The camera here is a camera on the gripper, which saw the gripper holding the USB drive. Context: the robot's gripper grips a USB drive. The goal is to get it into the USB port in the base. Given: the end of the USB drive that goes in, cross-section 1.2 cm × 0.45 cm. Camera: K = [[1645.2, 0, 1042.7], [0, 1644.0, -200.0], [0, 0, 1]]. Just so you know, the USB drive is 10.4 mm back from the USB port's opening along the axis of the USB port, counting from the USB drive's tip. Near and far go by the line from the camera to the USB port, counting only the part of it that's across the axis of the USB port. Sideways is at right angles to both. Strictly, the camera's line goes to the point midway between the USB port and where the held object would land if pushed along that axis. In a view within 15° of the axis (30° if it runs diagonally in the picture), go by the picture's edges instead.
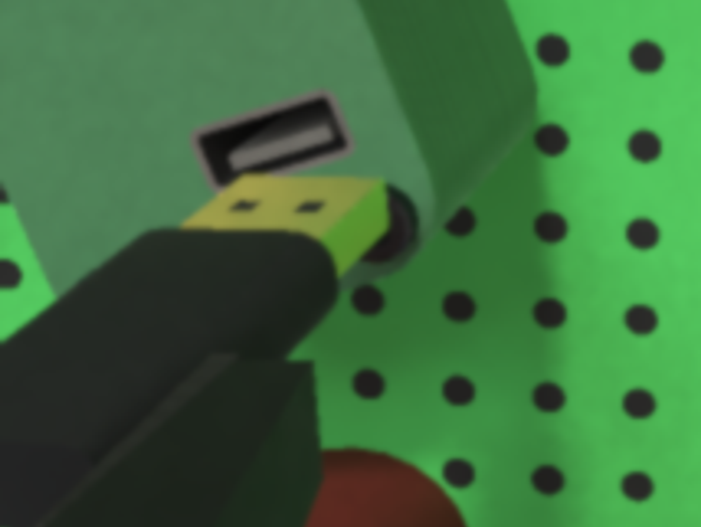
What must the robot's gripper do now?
Swing the USB drive's rear end 3° toward the viewer, pivoting on its tip. Twist it 18° anticlockwise, as seen from its rear end. Move the USB drive 6.2 mm toward the top of the picture and 6.2 mm away from the viewer. Then push it straight in.

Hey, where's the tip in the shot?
(316, 201)

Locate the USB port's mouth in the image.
(272, 142)

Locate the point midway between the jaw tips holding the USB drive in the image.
(93, 409)

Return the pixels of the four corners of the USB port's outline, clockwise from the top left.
(195, 136), (327, 94), (349, 147), (218, 188)

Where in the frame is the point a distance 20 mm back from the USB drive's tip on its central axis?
(175, 327)

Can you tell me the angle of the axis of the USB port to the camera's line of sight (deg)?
34

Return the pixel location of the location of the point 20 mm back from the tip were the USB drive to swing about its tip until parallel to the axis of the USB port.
(184, 320)

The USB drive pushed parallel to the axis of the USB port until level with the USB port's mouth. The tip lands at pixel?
(370, 151)

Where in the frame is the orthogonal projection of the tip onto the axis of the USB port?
(210, 190)
